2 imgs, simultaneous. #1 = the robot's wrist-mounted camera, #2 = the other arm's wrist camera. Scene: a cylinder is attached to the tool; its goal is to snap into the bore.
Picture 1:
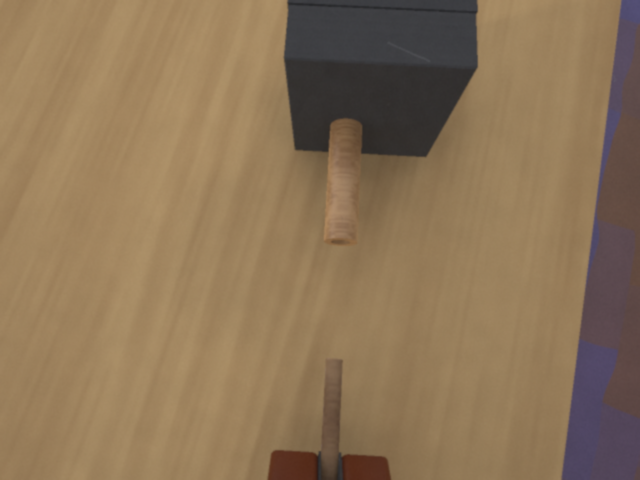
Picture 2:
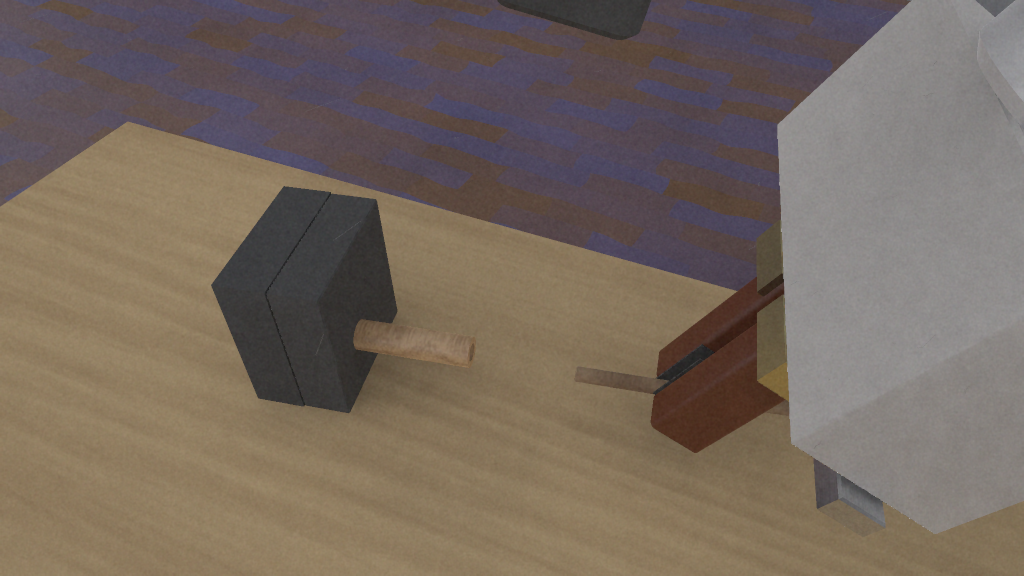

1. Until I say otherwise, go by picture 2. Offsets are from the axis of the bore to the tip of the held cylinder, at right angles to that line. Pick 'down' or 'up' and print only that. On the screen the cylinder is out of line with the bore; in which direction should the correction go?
up
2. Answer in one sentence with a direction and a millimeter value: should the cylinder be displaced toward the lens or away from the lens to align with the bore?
It should be displaced 1.4 mm toward the lens.
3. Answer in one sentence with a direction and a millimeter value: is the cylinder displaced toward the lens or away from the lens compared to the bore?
It is displaced 1.4 mm away from the lens.
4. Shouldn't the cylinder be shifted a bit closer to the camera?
Yes
